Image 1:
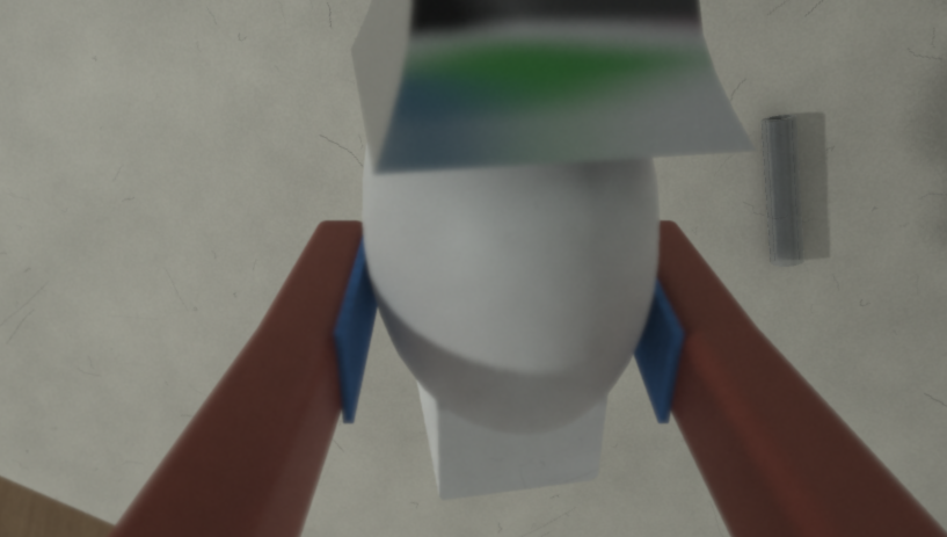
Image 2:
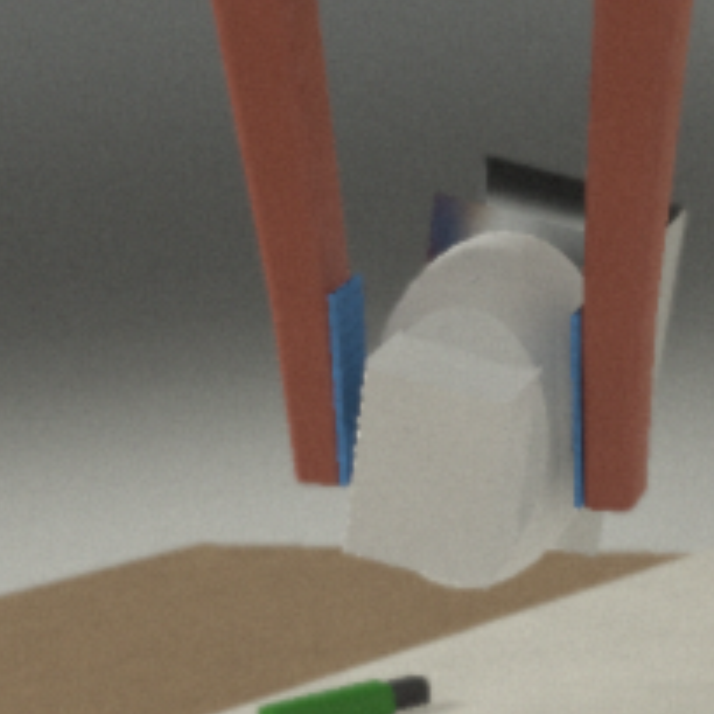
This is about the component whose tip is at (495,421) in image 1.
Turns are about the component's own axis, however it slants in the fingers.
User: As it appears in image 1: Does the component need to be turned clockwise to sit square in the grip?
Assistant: yes
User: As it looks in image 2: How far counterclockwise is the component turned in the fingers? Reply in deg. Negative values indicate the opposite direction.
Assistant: -10
